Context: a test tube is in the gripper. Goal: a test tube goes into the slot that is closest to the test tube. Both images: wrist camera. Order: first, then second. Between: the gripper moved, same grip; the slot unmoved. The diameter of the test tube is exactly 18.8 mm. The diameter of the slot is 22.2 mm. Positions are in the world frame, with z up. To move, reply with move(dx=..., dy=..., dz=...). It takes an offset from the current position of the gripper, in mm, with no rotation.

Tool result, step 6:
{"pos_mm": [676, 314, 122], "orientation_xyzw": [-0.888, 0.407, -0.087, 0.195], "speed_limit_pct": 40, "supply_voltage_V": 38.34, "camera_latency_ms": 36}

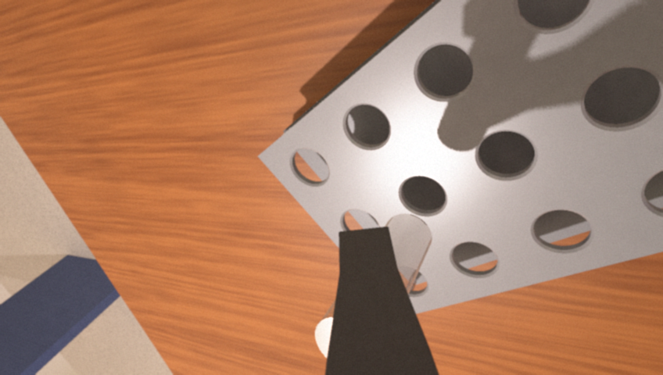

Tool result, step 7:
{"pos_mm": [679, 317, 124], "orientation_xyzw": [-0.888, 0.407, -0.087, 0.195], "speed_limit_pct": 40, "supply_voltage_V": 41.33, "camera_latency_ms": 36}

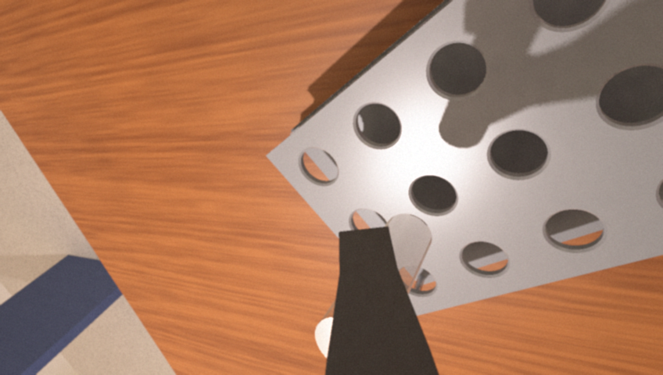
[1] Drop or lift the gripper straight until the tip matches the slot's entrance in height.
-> move(dx=0, dy=0, dz=-44)
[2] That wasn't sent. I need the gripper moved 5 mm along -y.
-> move(dx=0, dy=-5, dz=0)
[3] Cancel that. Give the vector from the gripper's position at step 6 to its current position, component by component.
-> [3, 3, 2]
